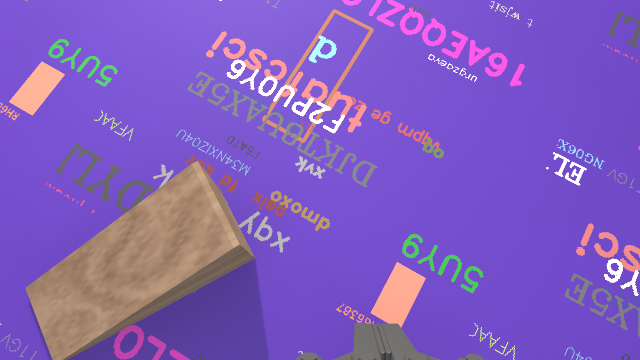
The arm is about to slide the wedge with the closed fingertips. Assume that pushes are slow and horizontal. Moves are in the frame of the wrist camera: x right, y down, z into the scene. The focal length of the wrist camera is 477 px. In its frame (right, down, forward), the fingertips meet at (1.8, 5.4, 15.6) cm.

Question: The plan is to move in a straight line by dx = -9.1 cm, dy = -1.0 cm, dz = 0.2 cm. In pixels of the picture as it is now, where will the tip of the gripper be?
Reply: (99, 313)

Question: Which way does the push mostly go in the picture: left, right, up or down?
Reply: left

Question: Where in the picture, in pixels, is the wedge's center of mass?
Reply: (160, 254)

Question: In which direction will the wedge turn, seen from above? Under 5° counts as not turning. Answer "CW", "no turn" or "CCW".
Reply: CW

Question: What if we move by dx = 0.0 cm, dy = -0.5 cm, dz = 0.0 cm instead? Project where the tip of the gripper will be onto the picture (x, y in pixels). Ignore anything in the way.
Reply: (376, 331)
